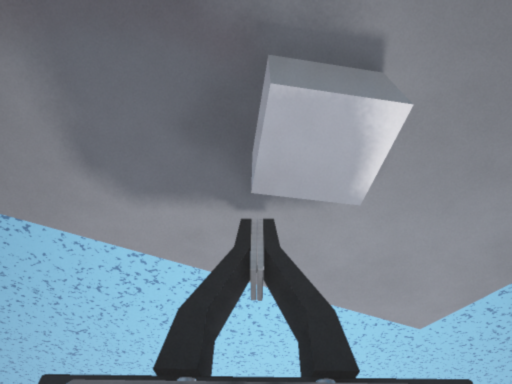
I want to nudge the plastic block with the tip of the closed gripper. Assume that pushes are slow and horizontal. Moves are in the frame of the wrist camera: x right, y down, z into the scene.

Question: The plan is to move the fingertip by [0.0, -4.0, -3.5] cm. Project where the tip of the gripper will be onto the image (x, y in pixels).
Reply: [258, 134]

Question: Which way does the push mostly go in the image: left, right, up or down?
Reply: up

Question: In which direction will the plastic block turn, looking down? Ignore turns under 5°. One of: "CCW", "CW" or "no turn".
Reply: CW

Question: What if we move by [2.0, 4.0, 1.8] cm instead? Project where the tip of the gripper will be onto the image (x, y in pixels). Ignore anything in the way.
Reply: [294, 305]

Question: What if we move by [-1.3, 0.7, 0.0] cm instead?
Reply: [228, 251]

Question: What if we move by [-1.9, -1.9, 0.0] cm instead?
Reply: [217, 195]

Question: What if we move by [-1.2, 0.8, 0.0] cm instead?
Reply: [230, 252]

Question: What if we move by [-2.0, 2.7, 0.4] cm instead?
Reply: [214, 290]

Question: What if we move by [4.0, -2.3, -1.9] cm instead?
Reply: [357, 185]
